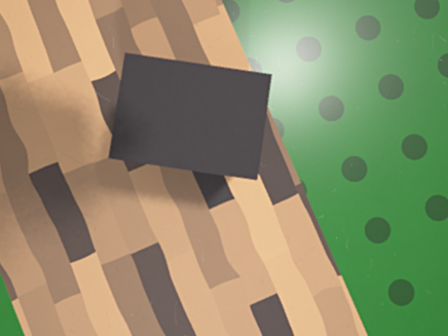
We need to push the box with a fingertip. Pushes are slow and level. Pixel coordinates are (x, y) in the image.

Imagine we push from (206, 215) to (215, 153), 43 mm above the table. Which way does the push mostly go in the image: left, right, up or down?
up

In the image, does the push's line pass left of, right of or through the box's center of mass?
Right of it

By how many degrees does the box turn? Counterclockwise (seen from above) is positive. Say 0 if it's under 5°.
10
